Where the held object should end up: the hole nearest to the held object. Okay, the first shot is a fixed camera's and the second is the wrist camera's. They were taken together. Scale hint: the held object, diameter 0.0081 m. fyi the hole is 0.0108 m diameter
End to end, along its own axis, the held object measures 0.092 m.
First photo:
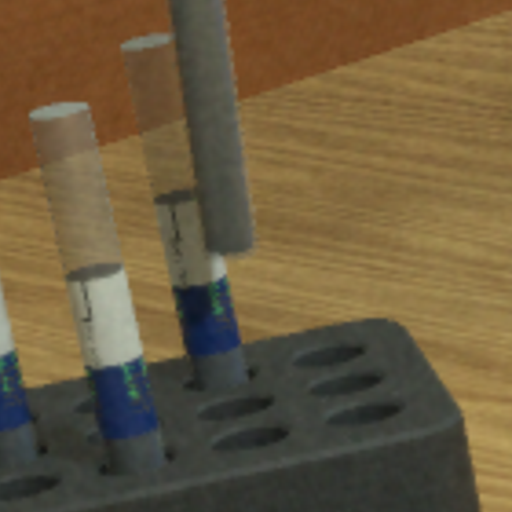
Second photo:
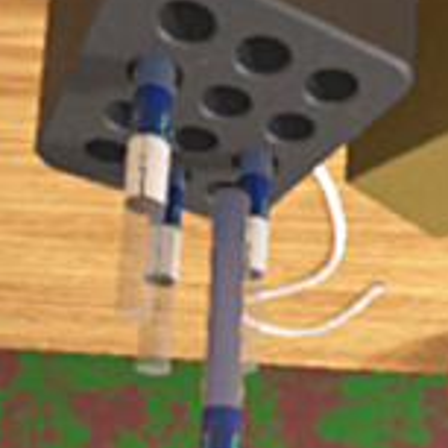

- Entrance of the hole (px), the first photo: (234, 406)
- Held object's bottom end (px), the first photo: (230, 254)
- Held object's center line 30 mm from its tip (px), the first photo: (201, 45)
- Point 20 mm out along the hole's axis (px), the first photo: (206, 272)
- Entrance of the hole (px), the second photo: (225, 103)
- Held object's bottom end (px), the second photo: (230, 197)
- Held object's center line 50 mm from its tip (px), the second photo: (220, 431)
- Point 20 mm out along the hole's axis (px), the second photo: (218, 194)
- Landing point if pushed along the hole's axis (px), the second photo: (237, 95)
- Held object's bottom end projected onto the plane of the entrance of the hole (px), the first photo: (261, 402)
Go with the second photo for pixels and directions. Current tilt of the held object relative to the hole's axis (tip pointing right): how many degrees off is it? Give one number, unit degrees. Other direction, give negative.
-2
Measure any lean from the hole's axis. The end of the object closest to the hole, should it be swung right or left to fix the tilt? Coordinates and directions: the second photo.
It should be swung right.
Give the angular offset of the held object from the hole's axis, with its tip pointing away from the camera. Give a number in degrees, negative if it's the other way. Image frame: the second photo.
3
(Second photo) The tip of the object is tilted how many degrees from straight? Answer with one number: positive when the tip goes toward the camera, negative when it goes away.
-3°
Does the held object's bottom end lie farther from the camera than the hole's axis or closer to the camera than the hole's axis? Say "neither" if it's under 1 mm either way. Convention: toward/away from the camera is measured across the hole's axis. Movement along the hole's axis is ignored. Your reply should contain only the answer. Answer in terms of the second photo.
Closer
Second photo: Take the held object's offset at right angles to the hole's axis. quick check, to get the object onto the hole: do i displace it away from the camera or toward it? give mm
away from the camera, 3 mm
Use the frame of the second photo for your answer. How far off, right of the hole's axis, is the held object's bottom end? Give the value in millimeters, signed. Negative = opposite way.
2
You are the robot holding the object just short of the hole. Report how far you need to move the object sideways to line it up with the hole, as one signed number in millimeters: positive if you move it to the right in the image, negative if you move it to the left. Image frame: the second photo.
-2 mm
